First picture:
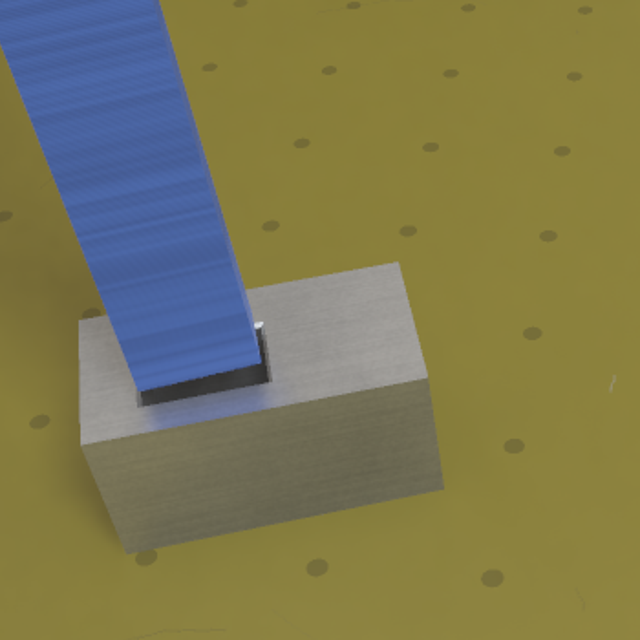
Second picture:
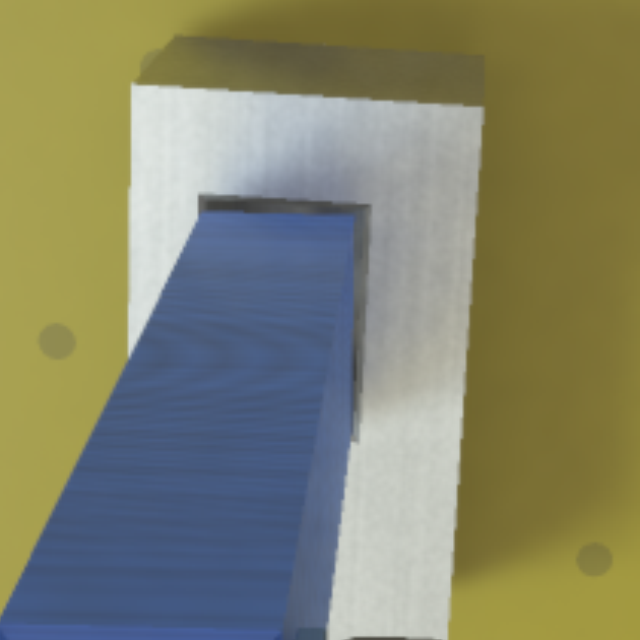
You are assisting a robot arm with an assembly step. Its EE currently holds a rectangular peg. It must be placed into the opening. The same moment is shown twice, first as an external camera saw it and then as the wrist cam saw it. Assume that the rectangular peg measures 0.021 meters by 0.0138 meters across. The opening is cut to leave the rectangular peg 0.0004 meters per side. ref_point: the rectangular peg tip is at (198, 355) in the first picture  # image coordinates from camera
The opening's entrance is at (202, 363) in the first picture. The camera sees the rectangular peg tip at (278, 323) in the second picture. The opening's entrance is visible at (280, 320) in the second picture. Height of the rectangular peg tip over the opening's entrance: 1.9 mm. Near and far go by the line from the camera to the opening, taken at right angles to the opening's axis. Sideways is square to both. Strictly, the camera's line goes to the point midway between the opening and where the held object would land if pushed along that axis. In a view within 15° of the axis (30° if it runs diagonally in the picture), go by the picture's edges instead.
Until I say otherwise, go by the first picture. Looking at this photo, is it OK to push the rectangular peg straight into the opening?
Yes. It's lined up and straight, so guide it straight in.
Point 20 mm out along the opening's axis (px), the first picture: (175, 275)
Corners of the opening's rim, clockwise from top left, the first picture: (137, 347), (260, 324), (268, 379), (140, 404)
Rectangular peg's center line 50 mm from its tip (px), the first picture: (112, 107)
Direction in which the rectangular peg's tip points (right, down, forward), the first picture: [0.07, 0.69, 0.72]
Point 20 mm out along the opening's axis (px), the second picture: (259, 383)
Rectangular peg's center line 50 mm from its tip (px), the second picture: (232, 493)
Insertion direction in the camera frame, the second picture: [0.03, -0.35, 0.94]
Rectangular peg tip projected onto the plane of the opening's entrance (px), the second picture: (280, 317)
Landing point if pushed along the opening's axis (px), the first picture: (200, 363)

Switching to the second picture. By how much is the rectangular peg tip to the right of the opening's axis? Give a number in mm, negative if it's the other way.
-0.1
